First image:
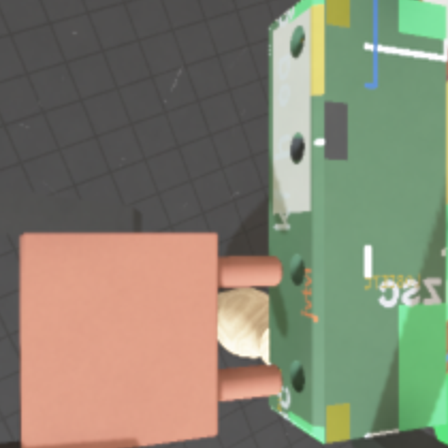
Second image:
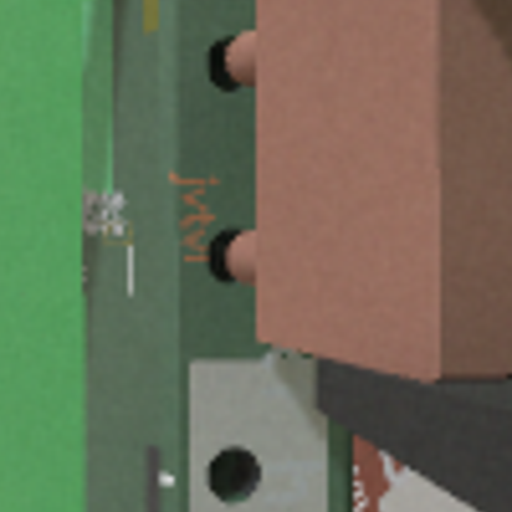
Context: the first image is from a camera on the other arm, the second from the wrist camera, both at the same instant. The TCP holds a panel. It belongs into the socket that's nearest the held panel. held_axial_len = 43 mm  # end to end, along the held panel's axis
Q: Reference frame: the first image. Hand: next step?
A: It's lined up and straight, so guide it straight in.
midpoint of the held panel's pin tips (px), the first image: (277, 324)
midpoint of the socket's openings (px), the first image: (297, 323)
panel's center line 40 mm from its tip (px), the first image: (39, 340)
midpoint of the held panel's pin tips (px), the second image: (249, 159)
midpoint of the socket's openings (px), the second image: (233, 160)
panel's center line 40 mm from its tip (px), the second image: (482, 143)
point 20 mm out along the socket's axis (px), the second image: (324, 154)
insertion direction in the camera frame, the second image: [-0.23, 0.00, 0.97]
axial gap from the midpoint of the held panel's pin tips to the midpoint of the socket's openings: 3.9 mm
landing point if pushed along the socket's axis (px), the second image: (233, 160)
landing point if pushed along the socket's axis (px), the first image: (297, 323)
